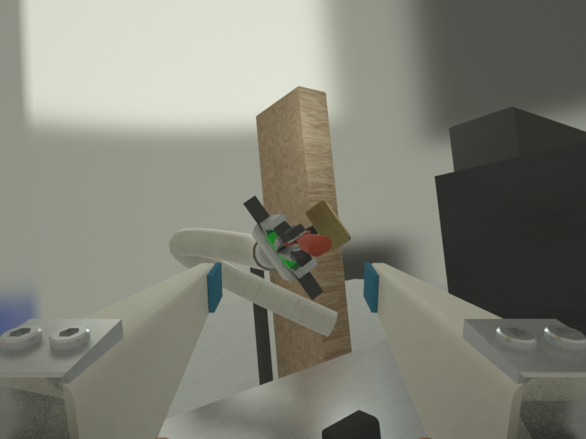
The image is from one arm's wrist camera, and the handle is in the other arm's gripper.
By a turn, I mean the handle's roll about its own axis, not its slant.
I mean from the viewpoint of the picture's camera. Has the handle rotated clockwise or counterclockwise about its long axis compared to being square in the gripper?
clockwise

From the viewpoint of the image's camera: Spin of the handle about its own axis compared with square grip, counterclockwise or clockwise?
clockwise
